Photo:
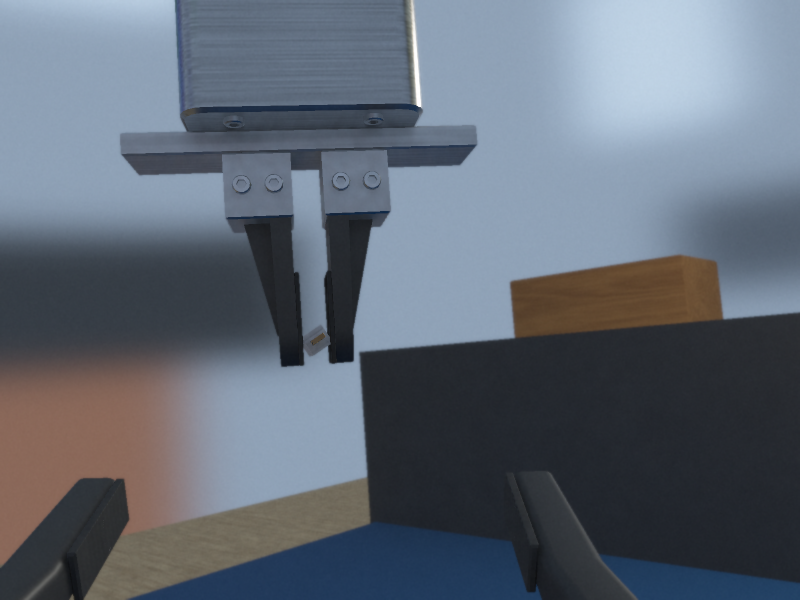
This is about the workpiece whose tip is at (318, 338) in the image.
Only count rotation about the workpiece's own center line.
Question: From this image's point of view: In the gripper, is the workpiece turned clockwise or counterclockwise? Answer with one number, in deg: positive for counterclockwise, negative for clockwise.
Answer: +31
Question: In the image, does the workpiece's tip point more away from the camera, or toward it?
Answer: Toward
